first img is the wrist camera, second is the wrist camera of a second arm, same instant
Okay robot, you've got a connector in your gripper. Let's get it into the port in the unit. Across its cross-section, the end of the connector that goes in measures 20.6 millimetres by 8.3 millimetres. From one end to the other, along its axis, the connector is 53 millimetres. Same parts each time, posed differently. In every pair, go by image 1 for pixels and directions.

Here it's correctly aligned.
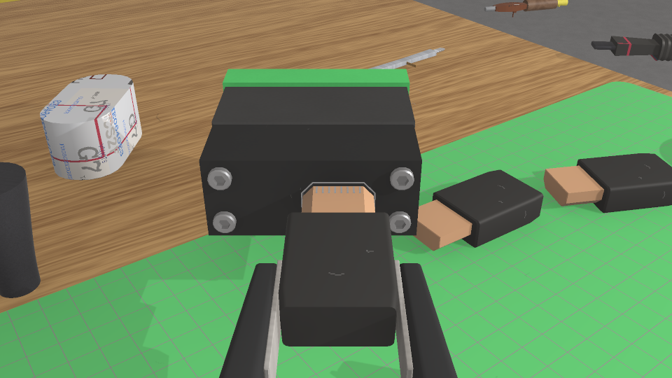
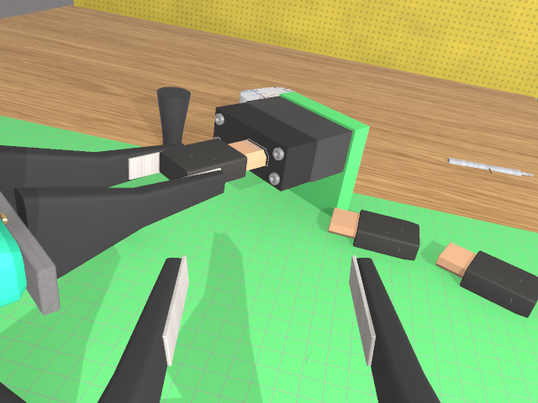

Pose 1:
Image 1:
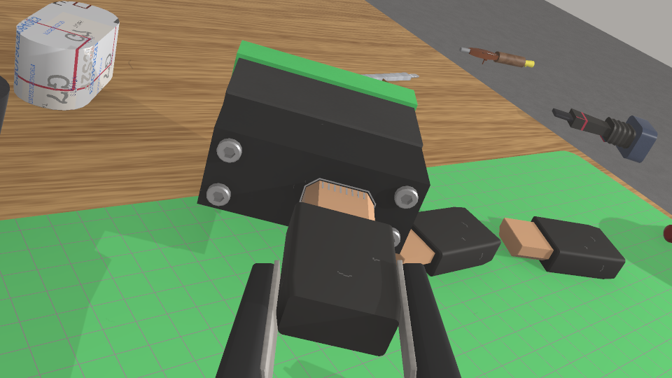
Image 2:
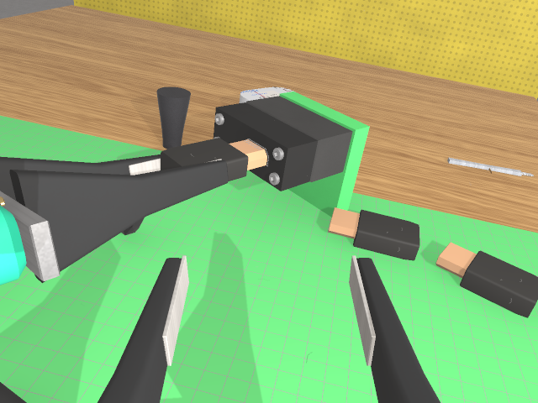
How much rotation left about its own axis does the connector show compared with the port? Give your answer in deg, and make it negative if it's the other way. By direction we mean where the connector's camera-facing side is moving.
0
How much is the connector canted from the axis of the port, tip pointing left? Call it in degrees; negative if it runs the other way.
0
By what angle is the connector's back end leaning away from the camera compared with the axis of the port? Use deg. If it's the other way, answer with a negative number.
0
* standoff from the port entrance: 0.2 mm

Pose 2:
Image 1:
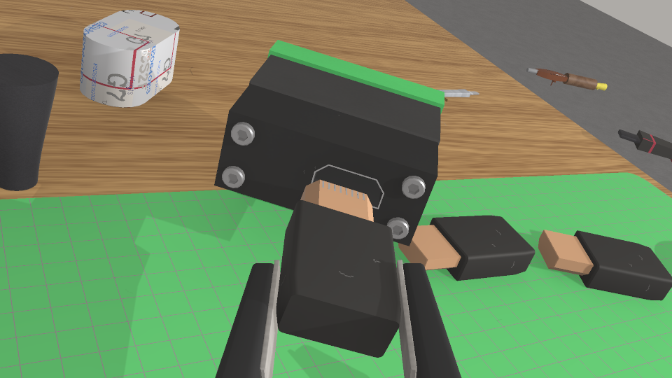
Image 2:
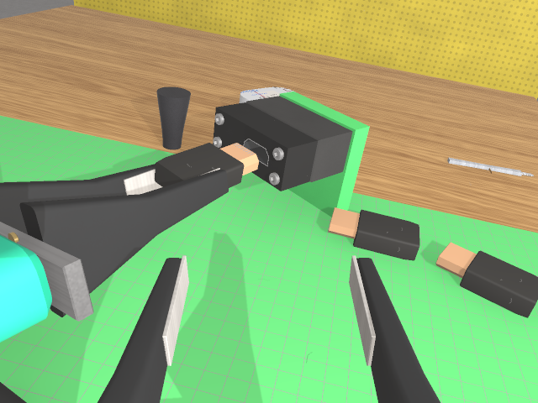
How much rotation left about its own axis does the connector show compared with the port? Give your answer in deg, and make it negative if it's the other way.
-5
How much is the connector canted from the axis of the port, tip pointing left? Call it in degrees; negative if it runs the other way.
9
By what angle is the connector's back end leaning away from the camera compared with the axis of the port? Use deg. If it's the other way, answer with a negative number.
1
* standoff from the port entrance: 6.0 mm

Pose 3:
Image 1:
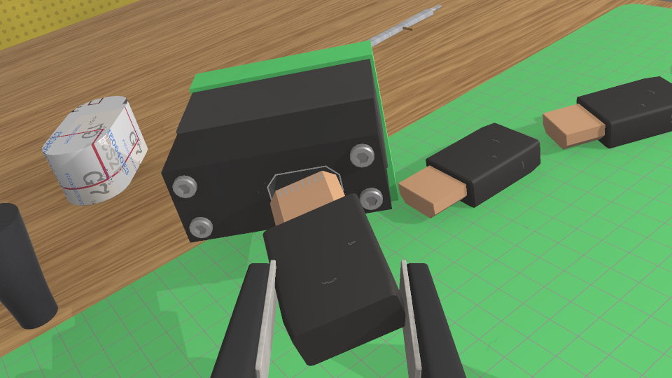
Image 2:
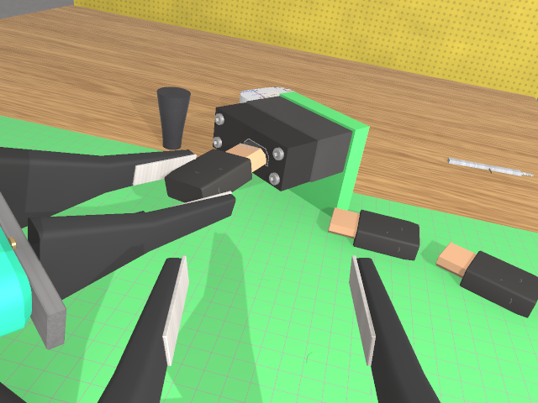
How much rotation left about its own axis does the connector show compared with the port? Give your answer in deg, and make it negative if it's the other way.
8
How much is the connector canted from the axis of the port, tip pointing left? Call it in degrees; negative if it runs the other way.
14
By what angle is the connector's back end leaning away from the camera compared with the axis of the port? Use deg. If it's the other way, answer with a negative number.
2
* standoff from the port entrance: 3.4 mm
